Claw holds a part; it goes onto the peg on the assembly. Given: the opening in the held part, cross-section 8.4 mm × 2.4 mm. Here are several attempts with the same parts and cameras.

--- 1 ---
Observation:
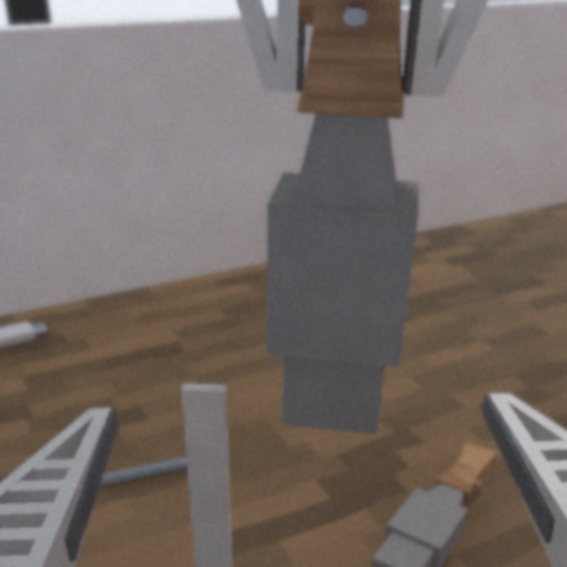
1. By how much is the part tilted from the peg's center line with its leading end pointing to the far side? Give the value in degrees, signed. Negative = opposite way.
0
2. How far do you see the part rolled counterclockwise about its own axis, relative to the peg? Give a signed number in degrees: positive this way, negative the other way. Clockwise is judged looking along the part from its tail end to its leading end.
-6
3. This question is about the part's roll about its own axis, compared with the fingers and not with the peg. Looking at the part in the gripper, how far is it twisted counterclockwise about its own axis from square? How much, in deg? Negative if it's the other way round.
-6
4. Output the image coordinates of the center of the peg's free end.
(203, 385)
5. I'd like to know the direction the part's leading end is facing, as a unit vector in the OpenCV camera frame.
[-0.02, 0.81, 0.58]

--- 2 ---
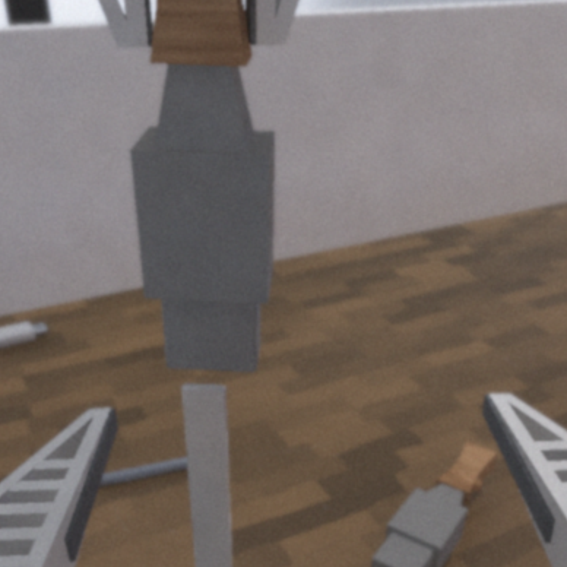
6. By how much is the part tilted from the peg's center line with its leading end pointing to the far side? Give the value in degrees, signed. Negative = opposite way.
0
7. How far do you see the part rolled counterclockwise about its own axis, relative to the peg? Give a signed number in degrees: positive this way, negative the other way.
-1
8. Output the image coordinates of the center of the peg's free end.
(203, 385)
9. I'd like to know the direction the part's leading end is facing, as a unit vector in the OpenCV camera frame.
[-0.02, 0.82, 0.57]

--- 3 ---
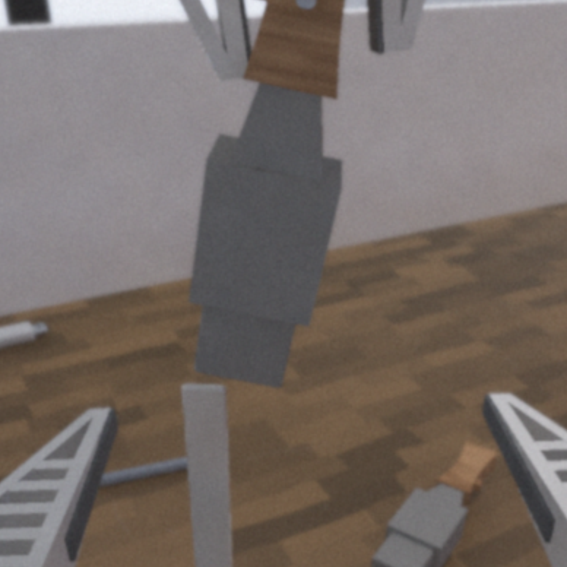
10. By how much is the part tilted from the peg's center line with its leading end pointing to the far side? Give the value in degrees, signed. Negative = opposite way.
2
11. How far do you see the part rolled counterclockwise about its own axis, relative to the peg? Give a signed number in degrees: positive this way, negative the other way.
-1
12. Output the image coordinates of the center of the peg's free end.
(203, 385)
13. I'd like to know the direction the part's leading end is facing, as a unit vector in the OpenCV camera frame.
[-0.19, 0.79, 0.58]

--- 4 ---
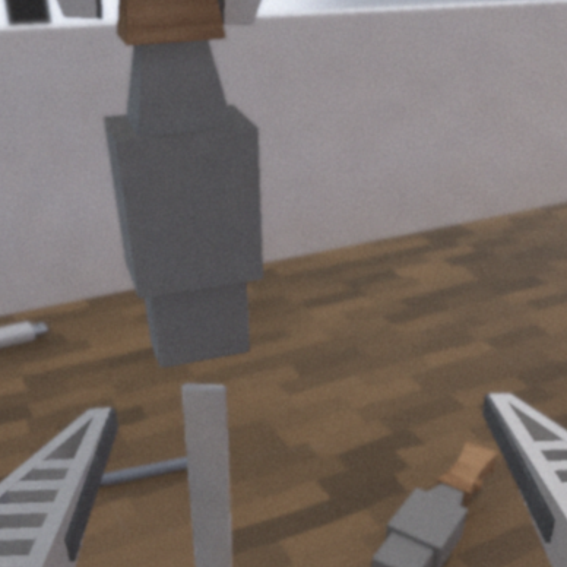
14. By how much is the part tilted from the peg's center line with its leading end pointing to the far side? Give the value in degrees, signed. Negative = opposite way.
1
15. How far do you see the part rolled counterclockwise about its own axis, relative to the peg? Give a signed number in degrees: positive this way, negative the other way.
21
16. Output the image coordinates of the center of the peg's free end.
(203, 385)
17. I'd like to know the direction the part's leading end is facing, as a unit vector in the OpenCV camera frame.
[0.01, 0.80, 0.59]

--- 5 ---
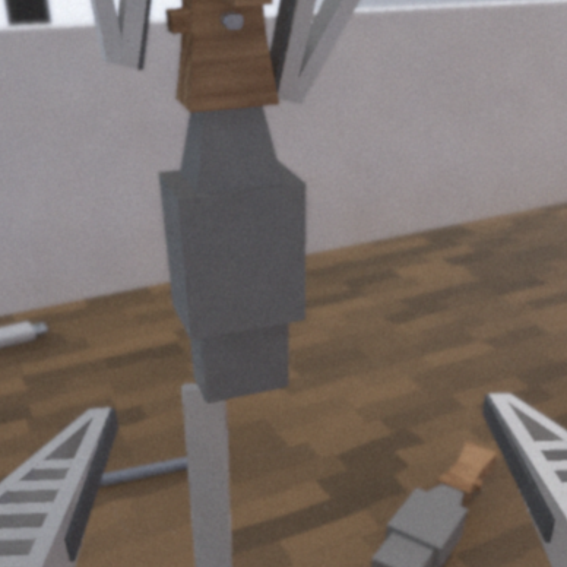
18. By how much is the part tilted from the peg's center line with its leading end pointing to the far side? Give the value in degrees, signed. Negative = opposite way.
0
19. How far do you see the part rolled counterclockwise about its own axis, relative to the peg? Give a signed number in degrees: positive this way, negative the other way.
22
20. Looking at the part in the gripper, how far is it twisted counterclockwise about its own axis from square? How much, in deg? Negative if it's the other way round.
0
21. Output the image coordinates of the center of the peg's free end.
(203, 385)
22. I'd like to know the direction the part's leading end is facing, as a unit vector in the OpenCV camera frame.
[0.00, 0.82, 0.58]

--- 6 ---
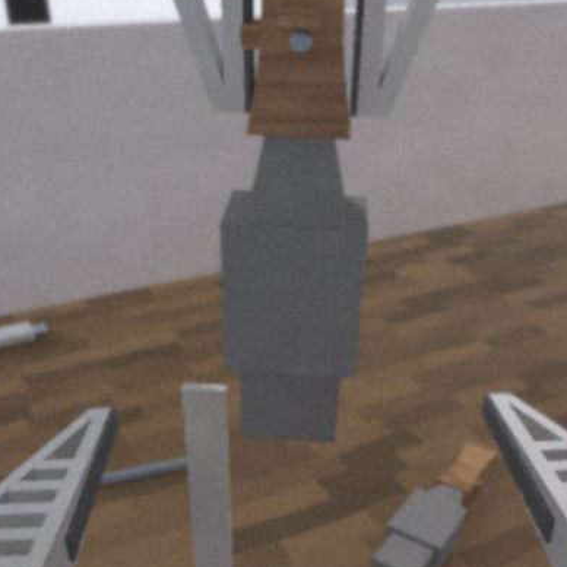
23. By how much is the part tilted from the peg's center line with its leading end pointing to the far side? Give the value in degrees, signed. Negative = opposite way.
0
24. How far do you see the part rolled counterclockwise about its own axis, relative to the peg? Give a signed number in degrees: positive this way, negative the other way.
-1
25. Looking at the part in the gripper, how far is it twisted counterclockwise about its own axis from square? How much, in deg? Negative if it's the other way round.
0
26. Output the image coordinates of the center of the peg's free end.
(203, 385)
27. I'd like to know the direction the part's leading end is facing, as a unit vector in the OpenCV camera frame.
[-0.03, 0.81, 0.59]

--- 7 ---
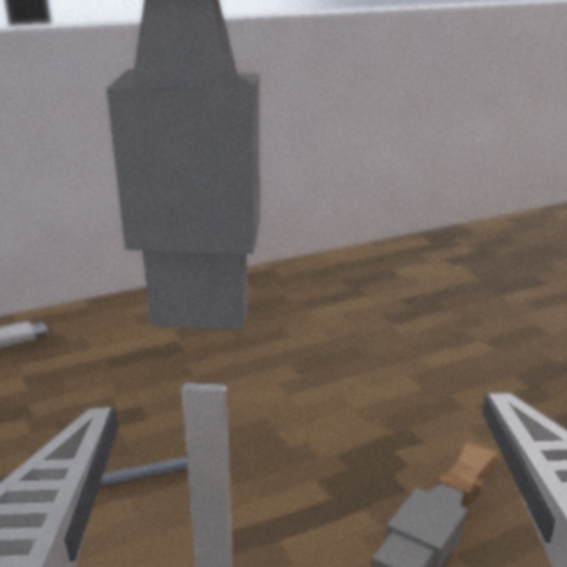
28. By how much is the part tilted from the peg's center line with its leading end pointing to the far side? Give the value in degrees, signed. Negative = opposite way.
0
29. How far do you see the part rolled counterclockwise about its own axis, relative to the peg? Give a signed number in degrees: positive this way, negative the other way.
0
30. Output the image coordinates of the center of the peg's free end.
(203, 385)
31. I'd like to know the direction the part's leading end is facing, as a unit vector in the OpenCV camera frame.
[-0.02, 0.81, 0.58]

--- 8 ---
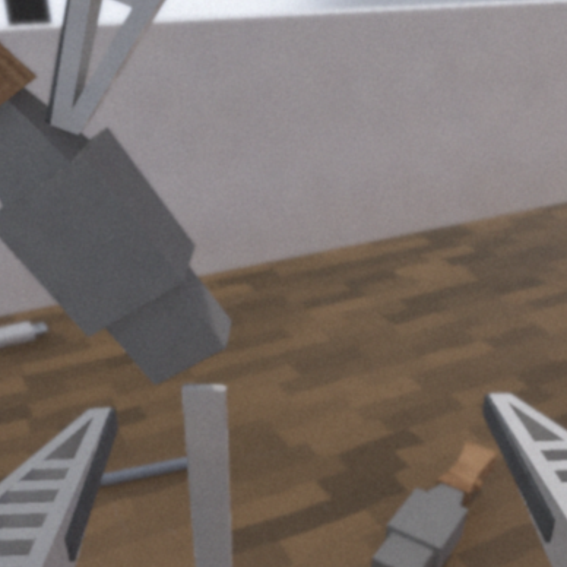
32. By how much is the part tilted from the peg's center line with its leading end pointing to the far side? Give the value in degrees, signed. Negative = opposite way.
-5
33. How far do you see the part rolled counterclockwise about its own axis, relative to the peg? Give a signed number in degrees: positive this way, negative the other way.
0
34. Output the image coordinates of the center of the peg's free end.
(203, 385)
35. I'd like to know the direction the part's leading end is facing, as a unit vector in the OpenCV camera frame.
[0.53, 0.69, 0.49]
